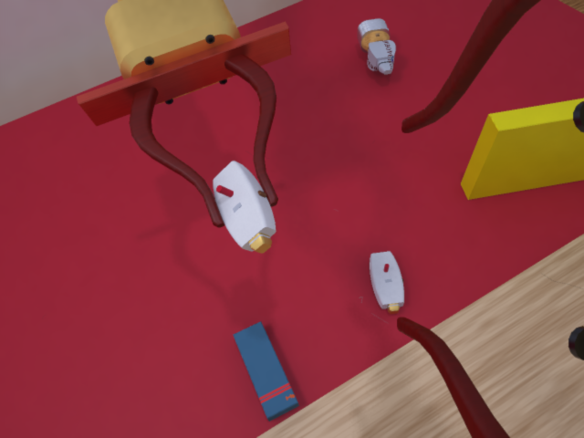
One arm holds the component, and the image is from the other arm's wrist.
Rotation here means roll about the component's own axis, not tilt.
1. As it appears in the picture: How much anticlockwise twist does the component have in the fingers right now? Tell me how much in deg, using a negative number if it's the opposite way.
30.5
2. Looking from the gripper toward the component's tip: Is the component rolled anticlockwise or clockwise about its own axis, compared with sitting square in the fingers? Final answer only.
clockwise
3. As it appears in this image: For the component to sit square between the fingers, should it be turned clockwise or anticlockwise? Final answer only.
clockwise
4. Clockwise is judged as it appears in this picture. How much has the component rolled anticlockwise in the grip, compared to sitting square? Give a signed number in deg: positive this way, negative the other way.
30.5
